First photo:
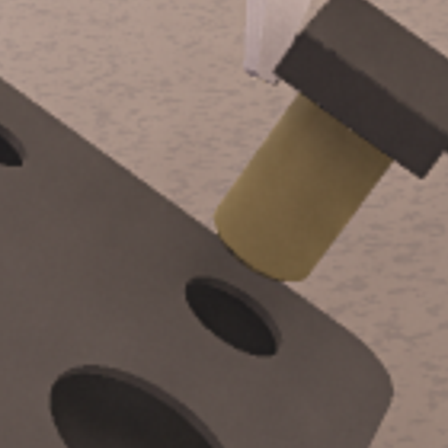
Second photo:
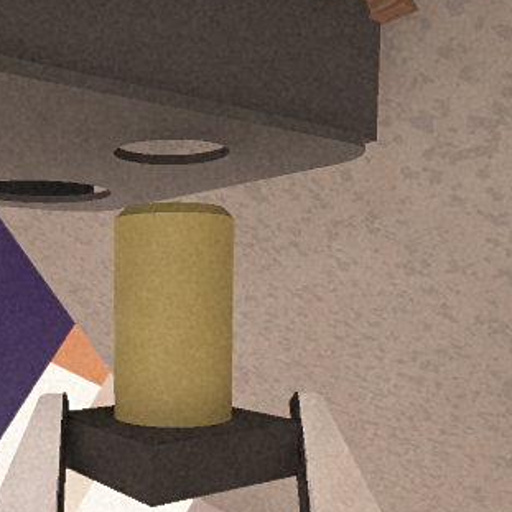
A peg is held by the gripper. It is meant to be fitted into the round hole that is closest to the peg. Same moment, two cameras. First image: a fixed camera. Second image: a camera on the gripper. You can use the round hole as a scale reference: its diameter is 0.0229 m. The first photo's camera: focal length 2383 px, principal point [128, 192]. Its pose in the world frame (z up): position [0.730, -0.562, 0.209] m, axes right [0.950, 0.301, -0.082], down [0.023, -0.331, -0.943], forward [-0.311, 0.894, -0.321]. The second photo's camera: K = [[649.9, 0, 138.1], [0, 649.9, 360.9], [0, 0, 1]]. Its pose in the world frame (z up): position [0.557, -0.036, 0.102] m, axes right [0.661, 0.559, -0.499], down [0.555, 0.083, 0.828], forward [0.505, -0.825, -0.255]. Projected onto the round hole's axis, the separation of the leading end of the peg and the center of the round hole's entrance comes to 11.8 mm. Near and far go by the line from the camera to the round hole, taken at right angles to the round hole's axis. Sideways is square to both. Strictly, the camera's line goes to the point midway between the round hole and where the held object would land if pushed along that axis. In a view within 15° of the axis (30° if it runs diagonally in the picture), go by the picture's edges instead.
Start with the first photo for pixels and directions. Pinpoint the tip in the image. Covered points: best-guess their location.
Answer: [256, 249]
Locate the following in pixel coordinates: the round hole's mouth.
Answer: [233, 316]
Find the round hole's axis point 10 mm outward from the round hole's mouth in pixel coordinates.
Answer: [260, 279]
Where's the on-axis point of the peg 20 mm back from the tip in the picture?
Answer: [311, 174]
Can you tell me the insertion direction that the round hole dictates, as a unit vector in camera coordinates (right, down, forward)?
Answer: [-0.51, 0.74, 0.44]
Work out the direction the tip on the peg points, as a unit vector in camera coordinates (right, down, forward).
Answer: [-0.51, 0.74, 0.44]
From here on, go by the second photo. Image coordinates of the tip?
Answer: [173, 209]
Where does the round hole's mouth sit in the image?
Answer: [171, 153]
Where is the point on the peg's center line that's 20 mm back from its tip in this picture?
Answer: [173, 315]
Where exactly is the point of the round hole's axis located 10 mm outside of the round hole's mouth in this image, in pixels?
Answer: [171, 205]
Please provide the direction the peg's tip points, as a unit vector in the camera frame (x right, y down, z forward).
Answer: [0.00, -0.99, -0.10]
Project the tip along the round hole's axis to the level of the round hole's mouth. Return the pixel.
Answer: [174, 144]
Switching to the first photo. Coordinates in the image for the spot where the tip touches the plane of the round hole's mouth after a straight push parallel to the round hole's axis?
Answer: [225, 292]
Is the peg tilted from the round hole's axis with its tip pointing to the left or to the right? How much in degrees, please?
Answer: 0 deg
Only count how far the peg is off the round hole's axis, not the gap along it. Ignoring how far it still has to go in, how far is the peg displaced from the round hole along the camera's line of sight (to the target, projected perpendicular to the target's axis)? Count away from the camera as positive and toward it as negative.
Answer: +6.2 mm
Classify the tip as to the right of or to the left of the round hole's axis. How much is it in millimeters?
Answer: left, 4.1 mm
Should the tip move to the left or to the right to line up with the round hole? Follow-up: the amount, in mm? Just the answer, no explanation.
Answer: right, 4.1 mm
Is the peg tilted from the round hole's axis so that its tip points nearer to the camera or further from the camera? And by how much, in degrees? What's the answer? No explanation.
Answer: 0 deg
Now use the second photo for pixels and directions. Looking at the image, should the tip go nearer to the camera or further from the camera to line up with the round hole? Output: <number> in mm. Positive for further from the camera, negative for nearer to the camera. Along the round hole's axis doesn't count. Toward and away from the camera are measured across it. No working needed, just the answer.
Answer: 7.4
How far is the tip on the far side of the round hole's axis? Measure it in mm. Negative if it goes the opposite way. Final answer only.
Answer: -7.4
